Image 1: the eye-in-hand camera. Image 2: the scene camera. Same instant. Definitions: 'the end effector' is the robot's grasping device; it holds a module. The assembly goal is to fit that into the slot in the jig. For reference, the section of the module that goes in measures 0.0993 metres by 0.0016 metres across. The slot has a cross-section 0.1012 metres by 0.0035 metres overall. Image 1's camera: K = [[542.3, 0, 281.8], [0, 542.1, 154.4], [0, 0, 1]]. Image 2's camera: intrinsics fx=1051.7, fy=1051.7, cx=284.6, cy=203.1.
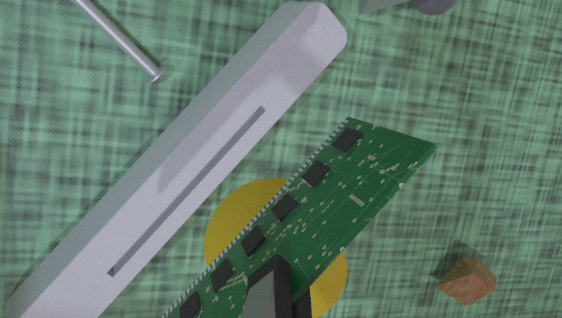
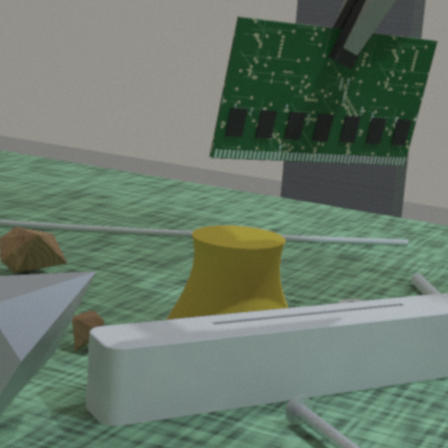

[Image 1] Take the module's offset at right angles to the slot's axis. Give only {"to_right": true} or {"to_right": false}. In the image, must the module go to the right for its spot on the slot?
{"to_right": false}
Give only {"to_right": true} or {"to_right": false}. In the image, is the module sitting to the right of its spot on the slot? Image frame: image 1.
{"to_right": true}
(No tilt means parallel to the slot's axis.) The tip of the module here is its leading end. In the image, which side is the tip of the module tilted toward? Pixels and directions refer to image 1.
Right
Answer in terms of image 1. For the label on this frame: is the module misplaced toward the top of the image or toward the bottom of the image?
Top
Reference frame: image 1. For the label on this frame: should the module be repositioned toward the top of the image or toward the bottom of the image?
Bottom
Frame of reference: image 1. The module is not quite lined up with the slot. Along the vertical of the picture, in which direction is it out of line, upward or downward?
Upward
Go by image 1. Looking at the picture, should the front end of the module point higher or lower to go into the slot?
higher
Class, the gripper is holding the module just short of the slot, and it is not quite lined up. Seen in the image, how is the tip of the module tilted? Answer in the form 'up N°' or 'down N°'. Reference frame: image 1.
down 5°
